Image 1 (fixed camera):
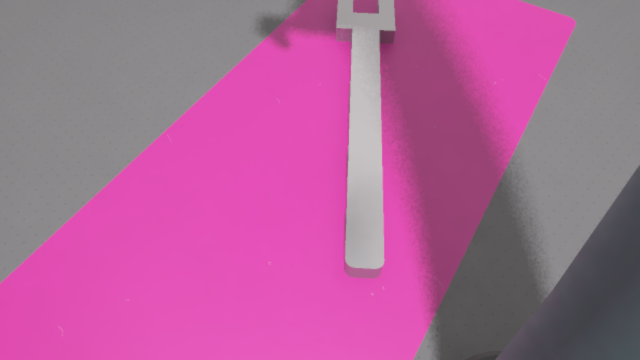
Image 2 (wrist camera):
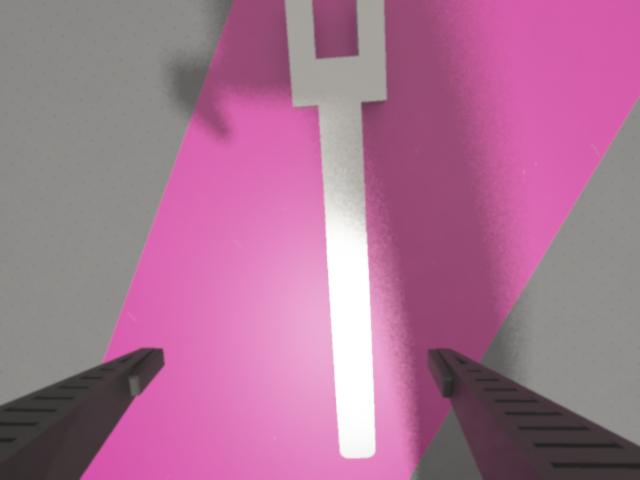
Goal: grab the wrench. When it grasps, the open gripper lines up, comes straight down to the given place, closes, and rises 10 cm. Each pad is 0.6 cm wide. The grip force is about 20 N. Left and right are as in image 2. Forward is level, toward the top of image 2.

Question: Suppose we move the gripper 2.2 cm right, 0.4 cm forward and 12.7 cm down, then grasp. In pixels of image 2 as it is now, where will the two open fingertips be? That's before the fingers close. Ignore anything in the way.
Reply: [287, 247] and [408, 246]

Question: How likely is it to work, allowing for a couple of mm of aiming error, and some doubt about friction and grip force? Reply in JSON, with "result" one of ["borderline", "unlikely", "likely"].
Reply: {"result": "likely"}

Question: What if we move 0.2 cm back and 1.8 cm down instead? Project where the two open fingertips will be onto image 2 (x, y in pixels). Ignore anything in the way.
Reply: [189, 333] and [411, 333]

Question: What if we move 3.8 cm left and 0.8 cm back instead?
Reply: [40, 378] and [292, 380]

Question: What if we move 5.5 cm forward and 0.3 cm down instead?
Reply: [151, 161] and [436, 158]

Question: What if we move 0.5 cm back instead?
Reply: [166, 372] and [425, 373]

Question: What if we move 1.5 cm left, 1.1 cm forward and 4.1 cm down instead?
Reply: [171, 276] and [362, 276]

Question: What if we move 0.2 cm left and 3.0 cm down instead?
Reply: [196, 314] and [400, 314]

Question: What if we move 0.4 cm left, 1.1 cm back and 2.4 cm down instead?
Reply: [185, 350] and [394, 350]
